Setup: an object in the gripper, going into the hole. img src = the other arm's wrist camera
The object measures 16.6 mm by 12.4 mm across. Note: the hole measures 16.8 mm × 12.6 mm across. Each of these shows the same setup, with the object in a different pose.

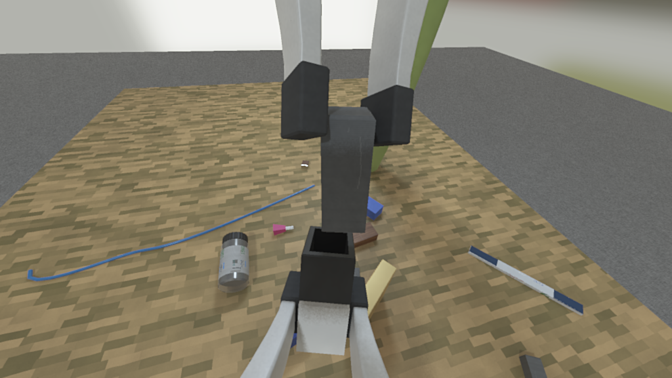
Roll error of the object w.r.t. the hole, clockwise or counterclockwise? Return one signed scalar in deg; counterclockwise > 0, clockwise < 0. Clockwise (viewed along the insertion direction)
0
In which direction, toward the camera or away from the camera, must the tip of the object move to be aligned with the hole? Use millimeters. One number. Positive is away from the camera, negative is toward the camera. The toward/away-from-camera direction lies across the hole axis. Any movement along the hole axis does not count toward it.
5

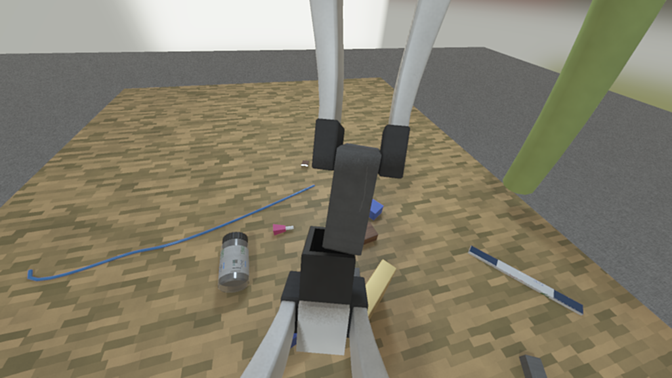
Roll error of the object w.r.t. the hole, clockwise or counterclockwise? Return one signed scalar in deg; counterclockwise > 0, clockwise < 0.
-8
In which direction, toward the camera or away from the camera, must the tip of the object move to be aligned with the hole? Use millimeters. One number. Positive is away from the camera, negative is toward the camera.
1

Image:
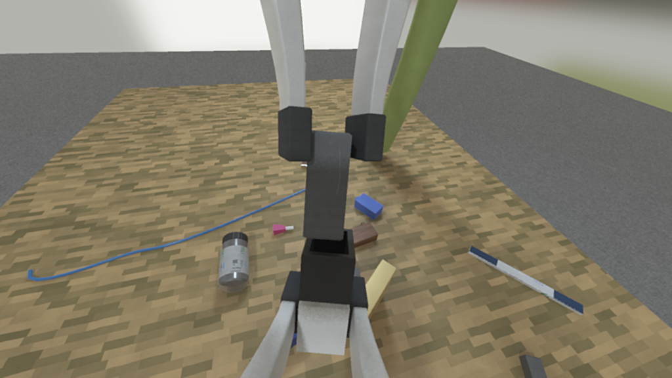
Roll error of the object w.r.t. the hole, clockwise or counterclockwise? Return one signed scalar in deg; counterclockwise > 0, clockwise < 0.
1
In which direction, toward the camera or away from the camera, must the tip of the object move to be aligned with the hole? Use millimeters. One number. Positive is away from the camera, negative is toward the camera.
1

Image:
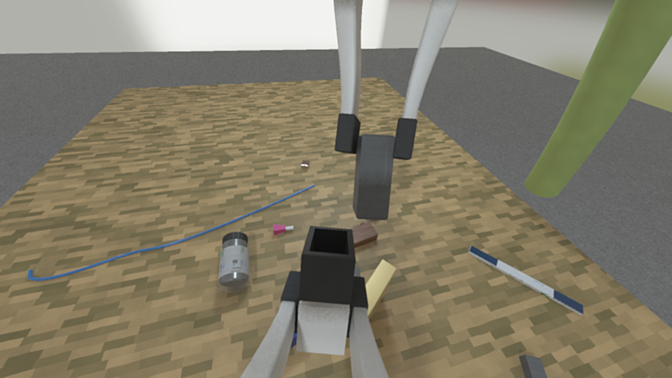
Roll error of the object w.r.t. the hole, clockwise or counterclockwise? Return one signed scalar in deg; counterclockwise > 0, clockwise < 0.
2
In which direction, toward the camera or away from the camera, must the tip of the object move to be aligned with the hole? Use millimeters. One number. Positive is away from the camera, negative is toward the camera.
-20

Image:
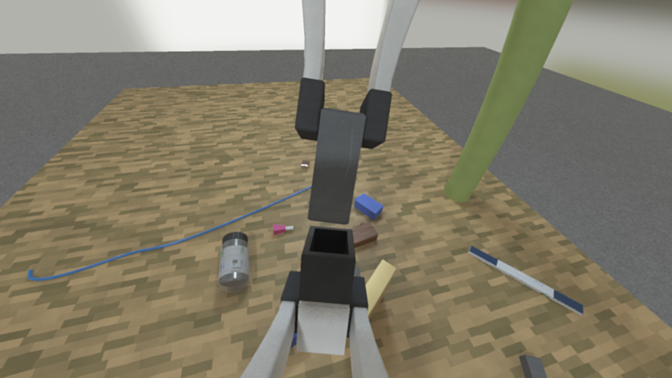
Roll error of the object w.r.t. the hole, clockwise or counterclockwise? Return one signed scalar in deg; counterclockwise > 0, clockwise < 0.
3
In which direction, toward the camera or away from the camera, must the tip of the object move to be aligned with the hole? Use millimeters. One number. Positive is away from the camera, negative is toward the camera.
2

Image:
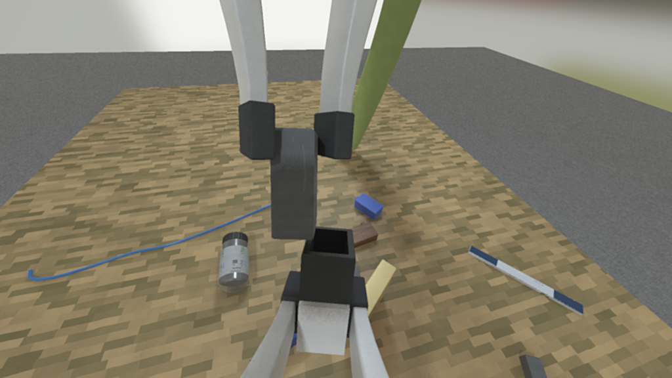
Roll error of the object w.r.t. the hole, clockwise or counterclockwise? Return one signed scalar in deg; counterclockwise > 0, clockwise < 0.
2
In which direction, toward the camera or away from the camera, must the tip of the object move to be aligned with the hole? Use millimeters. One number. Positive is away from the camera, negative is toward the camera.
2

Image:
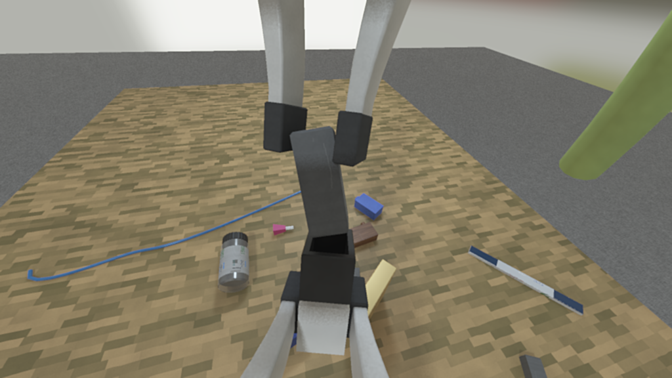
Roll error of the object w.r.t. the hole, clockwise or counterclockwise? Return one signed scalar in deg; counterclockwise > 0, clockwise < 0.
-1
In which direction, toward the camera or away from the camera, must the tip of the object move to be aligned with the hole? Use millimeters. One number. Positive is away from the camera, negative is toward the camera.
0

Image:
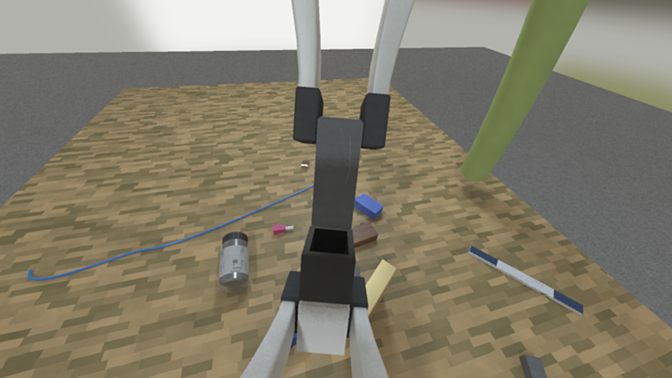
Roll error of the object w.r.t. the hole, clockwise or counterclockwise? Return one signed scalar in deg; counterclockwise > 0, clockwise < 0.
0
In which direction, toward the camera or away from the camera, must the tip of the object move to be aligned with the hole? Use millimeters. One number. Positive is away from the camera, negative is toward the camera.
0
